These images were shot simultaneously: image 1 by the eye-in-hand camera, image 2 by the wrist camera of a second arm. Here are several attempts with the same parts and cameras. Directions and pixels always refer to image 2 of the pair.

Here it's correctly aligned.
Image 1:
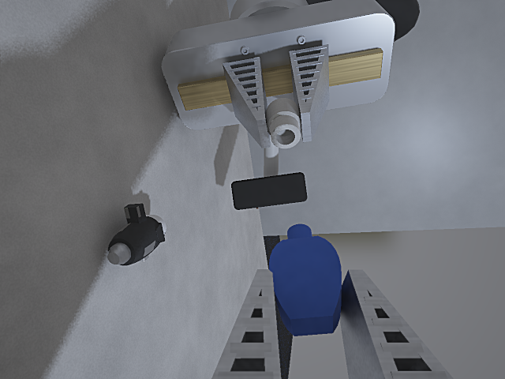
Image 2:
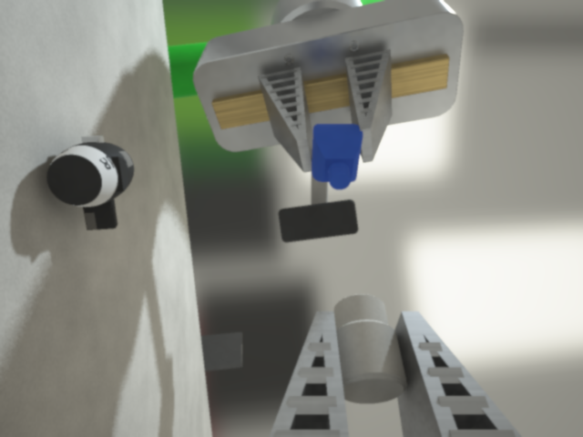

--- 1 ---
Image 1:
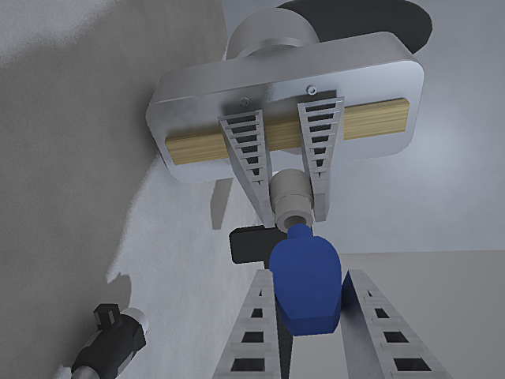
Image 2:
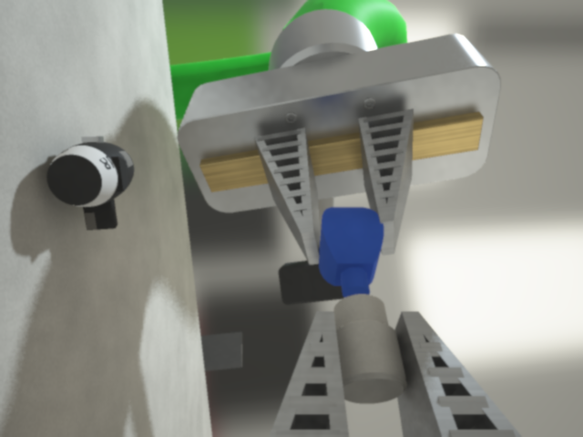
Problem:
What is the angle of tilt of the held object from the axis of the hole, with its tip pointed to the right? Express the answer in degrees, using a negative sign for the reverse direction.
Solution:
0

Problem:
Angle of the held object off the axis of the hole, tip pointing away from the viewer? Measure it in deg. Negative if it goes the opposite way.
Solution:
0
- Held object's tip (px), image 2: (356, 294)
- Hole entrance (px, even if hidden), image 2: (358, 307)
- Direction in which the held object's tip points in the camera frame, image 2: [0.00, 0.70, -0.72]

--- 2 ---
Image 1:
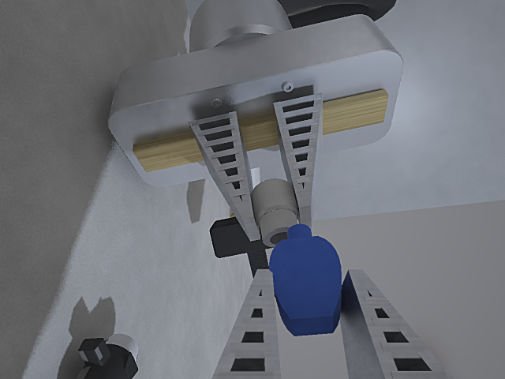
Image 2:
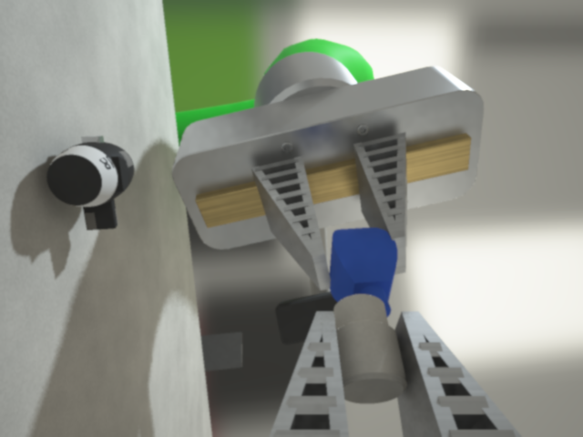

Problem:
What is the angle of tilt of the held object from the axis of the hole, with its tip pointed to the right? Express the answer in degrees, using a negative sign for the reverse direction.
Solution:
7

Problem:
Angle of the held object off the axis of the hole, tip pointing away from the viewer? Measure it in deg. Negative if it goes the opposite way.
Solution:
-6
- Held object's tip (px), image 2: (377, 313)
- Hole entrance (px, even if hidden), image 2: (358, 307)
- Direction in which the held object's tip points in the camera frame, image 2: [0.09, 0.60, -0.80]

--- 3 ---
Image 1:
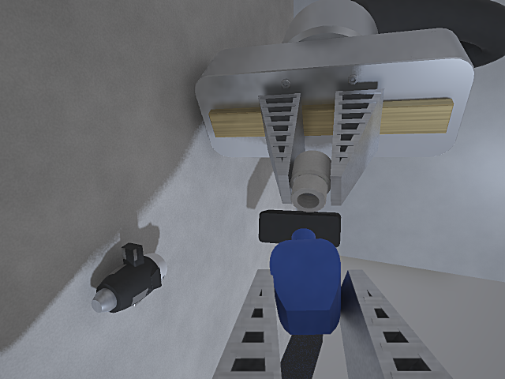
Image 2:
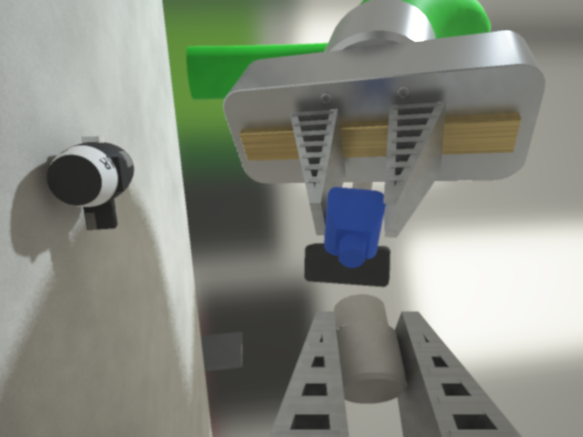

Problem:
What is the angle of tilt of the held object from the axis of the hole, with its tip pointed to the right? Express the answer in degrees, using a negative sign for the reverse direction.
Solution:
-7

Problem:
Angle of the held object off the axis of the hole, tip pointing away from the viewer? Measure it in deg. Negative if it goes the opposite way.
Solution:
-9
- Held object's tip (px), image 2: (351, 258)
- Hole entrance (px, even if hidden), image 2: (358, 307)
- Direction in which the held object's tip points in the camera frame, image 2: [-0.16, 0.59, -0.79]

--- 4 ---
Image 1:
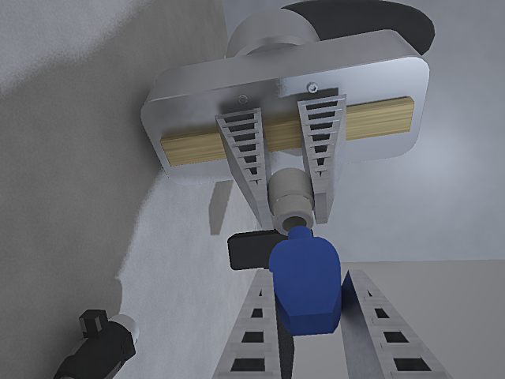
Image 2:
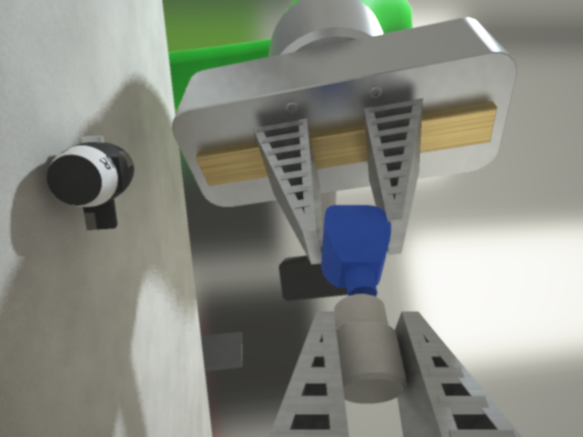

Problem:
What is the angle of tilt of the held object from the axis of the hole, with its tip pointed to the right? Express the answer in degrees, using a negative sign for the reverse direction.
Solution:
1

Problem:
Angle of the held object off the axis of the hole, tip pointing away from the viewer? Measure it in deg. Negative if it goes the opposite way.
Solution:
-2
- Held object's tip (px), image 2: (362, 295)
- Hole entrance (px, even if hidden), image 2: (358, 307)
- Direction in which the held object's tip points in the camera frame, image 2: [0.00, 0.67, -0.75]
